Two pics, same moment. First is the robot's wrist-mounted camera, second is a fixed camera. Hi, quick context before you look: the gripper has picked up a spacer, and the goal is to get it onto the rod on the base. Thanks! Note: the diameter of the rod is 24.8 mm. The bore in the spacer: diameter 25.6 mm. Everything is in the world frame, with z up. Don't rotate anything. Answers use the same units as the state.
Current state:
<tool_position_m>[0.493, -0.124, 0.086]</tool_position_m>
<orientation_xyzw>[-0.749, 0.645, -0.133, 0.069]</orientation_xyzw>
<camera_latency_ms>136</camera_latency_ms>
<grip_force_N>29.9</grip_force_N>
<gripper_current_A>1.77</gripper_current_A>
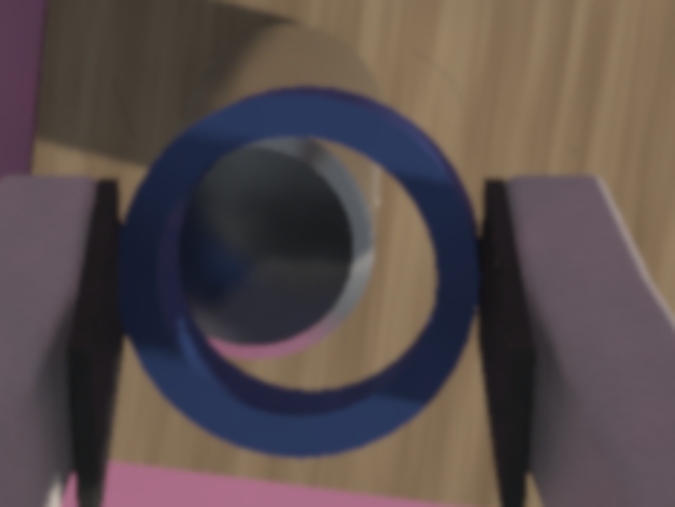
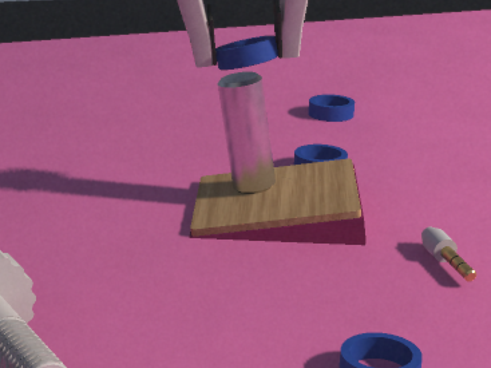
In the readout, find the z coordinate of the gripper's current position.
0.086 m
